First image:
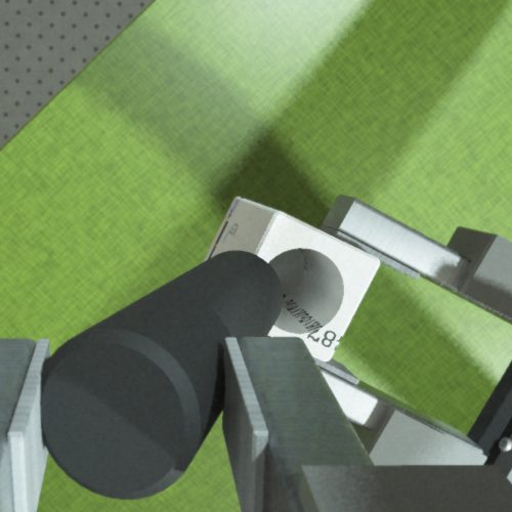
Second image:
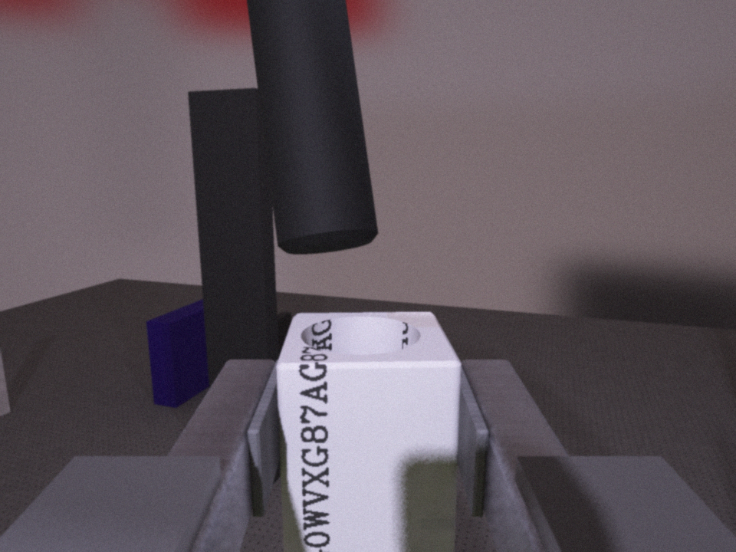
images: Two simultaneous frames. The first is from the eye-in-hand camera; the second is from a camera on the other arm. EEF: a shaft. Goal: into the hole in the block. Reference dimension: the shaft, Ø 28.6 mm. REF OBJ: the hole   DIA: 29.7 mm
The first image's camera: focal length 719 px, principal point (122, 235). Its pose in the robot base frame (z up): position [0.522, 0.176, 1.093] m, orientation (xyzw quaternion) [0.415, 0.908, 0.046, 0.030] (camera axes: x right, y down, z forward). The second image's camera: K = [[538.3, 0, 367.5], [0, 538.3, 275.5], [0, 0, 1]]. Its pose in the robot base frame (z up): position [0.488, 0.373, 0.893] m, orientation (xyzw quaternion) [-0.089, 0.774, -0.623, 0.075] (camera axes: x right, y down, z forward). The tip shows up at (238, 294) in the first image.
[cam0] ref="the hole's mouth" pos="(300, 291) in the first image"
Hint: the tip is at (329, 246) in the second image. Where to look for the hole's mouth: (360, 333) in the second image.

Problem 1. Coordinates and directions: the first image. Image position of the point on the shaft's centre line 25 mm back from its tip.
(222, 309)
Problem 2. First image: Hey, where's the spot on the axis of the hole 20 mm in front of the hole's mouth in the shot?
(315, 302)
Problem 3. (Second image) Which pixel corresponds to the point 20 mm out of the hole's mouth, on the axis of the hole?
(360, 254)
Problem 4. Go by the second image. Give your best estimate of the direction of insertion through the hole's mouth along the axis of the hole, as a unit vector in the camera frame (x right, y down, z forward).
[0.00, 0.98, 0.21]
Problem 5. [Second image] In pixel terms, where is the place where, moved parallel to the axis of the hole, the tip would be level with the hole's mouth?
(330, 309)
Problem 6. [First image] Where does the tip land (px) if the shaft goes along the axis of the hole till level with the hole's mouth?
(230, 284)
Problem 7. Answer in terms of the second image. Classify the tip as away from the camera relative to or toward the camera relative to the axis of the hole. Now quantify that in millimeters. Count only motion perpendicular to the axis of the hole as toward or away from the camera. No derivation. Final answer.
23 mm away
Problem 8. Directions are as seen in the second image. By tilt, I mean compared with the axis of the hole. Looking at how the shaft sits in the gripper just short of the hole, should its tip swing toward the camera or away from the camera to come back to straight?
Its tip should swing 17° away from the camera.
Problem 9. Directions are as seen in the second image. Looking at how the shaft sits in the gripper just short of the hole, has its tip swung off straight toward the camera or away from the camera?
Its tip has swung 17° toward the camera.
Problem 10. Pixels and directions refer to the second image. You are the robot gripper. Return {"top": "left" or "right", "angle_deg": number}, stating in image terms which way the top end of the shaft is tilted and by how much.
{"top": "left", "angle_deg": 7}
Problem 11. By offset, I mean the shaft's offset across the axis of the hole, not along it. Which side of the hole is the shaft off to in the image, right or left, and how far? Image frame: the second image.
Left, 8 mm
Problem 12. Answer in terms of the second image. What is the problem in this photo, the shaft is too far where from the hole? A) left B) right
A
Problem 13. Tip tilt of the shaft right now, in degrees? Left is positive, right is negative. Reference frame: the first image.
-18°
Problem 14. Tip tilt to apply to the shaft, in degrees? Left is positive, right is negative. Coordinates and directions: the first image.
+18°
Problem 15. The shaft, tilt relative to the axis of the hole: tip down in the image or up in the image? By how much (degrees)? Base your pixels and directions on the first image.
1° down
